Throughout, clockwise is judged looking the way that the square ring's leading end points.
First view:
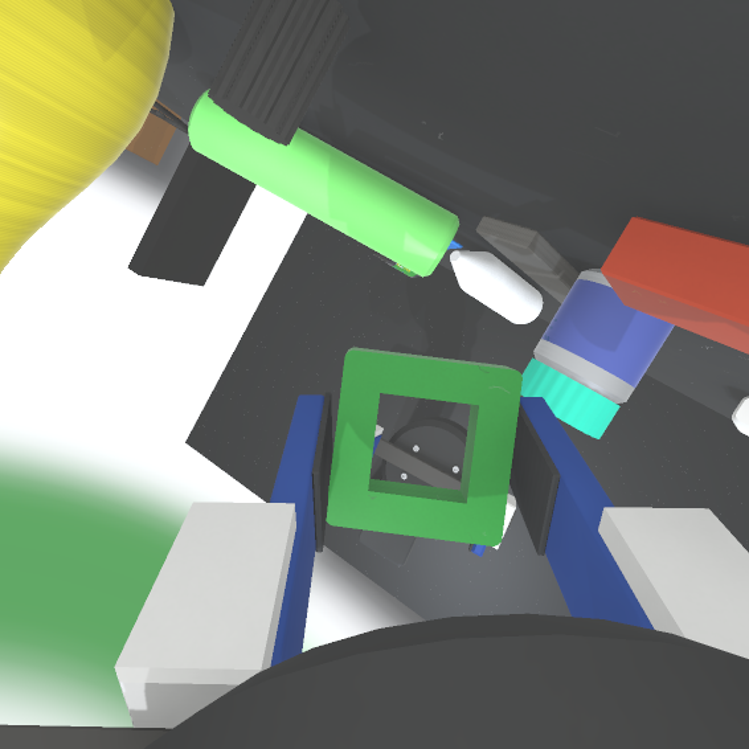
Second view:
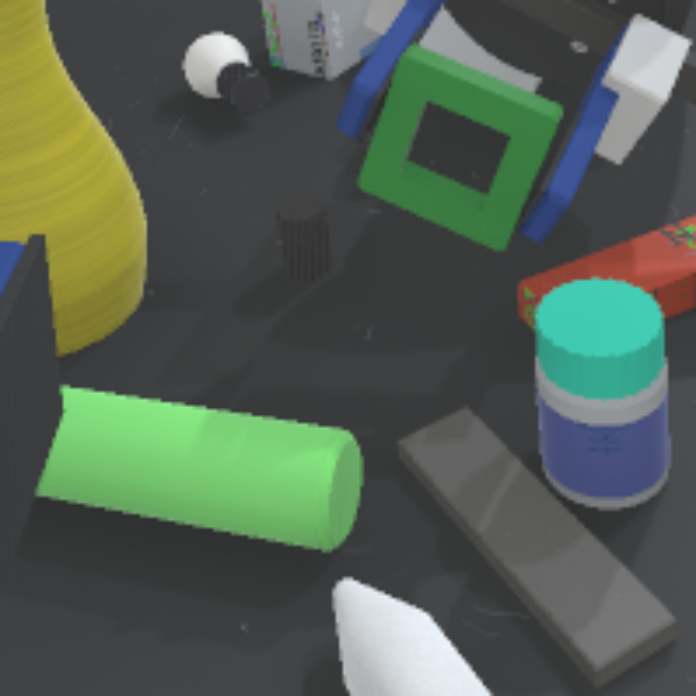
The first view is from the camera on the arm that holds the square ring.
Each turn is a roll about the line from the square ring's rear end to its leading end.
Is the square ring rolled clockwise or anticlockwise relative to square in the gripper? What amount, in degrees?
7° clockwise
